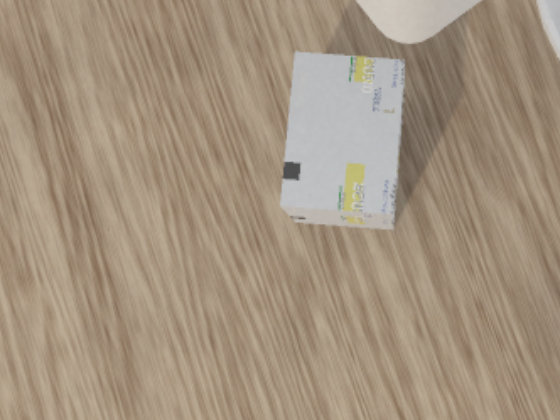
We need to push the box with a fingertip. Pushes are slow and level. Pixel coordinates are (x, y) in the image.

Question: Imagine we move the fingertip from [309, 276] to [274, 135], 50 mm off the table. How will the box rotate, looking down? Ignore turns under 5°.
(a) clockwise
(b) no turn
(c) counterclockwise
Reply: a
